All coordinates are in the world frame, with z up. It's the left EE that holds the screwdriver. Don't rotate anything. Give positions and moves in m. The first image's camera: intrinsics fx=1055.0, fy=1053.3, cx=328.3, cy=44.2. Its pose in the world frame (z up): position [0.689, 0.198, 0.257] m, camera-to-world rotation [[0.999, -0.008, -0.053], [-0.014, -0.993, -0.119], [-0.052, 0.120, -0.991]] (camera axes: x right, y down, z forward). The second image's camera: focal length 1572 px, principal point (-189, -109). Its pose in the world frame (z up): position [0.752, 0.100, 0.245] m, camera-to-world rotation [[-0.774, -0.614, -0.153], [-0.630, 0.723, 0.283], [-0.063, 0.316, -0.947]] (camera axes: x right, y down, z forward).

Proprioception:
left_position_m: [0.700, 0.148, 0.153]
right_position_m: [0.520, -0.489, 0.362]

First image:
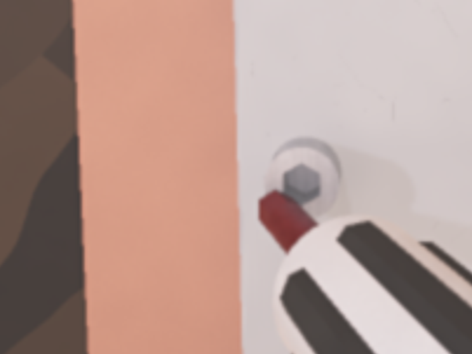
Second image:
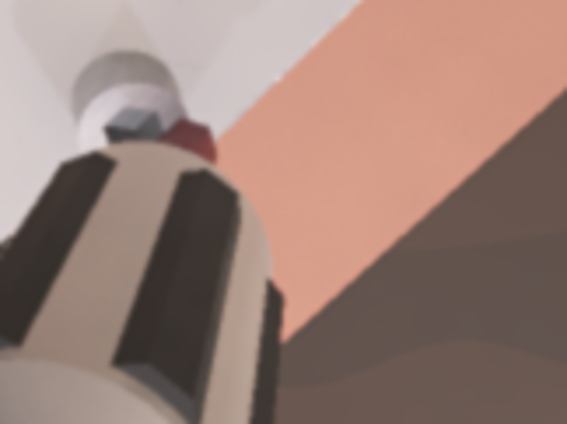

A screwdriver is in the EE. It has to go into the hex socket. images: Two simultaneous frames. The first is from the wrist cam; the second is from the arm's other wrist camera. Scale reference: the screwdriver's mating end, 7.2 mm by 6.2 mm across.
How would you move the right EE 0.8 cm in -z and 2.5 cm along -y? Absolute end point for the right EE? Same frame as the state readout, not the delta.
[0.520, -0.514, 0.354]

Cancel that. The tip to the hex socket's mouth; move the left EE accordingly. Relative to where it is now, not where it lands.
[0.005, 0.004, -0.002]
